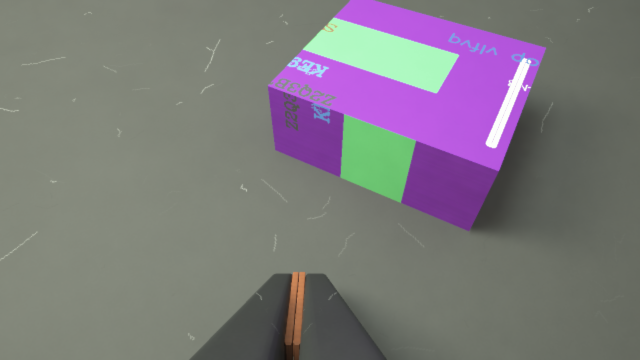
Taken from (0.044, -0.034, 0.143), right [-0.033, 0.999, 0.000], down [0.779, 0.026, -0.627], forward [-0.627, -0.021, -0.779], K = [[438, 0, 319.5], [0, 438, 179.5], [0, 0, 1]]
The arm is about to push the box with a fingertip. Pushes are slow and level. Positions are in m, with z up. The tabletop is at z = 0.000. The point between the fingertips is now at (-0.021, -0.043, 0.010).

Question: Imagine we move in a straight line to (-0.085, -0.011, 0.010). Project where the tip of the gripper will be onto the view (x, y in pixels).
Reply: (385, 142)

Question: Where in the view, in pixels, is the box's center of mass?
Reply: (406, 100)

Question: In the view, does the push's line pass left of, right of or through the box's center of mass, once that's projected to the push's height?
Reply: Through it

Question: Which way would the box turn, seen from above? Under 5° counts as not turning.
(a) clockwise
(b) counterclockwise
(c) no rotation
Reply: c

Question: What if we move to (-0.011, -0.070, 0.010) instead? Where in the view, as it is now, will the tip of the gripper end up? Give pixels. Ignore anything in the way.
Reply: (214, 307)

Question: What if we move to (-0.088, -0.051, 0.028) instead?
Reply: (289, 100)
